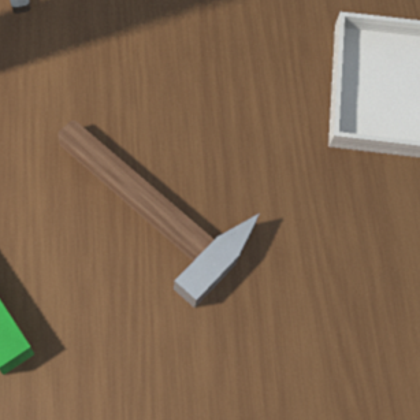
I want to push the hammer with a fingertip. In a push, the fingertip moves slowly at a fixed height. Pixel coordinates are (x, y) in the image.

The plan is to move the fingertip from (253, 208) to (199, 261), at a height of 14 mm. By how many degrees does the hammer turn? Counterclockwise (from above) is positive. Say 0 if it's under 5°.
0
